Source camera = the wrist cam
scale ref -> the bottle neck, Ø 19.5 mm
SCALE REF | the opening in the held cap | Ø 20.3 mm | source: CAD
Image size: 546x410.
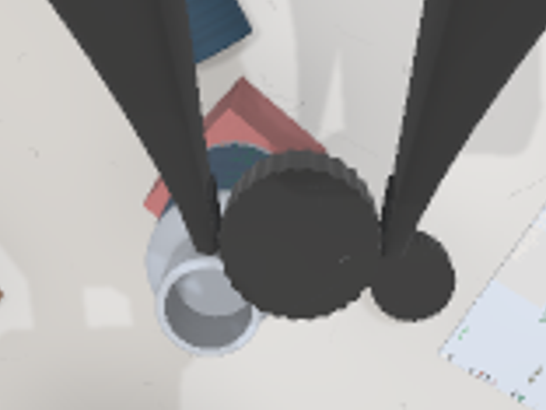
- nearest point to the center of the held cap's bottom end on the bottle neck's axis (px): (206, 317)
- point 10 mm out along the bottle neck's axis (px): (202, 332)

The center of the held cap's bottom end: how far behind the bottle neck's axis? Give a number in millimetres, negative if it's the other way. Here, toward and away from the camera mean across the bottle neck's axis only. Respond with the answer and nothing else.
-20.1
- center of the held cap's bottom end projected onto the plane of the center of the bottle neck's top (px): (300, 215)
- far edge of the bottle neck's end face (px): (202, 356)
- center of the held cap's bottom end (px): (300, 222)
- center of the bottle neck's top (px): (208, 309)

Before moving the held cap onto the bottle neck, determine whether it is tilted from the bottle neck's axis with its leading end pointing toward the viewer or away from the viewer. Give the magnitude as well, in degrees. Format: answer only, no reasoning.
0°
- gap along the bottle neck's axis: 3.7 mm
